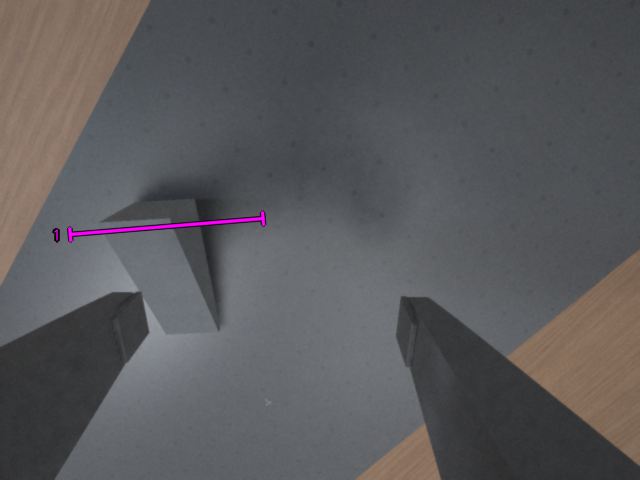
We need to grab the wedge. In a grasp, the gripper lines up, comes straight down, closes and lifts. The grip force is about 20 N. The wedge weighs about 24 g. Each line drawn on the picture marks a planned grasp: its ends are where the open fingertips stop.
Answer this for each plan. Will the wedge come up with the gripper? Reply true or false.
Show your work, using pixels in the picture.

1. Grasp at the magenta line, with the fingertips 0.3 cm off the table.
Open fingertips: (70, 234) and (263, 218)
Way in: clear.
The fingers overlap it by 2.4 cm from their tips.
Width at the pads: 2.5 cm
Once gripped, the pads press on it head-on.
Weight: about 24 g
Center of mass: (168, 261), 1.4 cm horizontally from the middle of where it's gripped
The pads can hold that.
Answer: true
